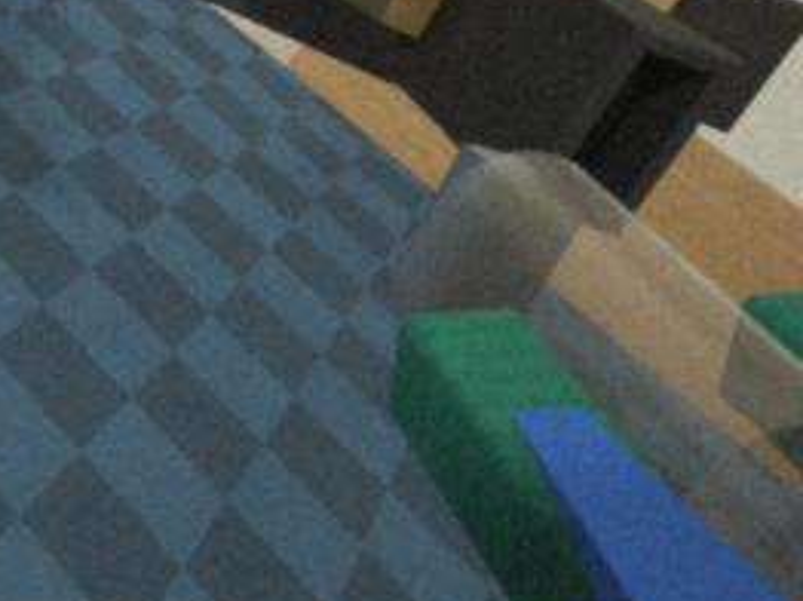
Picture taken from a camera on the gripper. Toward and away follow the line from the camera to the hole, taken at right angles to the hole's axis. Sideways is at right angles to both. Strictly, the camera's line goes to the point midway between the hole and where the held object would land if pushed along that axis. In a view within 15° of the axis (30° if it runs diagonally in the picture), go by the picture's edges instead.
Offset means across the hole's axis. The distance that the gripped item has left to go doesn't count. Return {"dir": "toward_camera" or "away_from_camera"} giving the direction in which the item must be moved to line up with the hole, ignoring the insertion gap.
{"dir": "away_from_camera"}
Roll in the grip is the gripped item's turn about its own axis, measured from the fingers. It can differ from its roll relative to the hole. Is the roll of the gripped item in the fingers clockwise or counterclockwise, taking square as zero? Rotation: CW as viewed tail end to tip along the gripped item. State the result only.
Clockwise
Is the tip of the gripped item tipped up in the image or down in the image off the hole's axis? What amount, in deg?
0 degrees
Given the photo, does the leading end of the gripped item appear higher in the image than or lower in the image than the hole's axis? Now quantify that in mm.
Lower, 13.9 mm
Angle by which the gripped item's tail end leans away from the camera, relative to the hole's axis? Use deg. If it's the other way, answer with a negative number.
-1
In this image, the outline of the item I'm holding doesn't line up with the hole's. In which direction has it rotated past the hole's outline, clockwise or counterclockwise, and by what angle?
Counterclockwise, 3°.
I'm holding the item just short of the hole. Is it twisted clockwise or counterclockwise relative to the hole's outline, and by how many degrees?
Counterclockwise, 3 degrees.
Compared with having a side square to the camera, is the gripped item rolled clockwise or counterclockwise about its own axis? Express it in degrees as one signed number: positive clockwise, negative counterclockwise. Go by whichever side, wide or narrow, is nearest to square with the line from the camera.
-30
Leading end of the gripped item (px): (454, 209)
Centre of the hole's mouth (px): (630, 137)
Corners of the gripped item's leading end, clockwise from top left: (463, 143), (515, 156), (446, 272), (396, 259)
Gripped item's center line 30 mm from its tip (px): (734, 519)
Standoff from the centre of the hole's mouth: 1.0 mm
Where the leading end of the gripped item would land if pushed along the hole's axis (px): (448, 202)
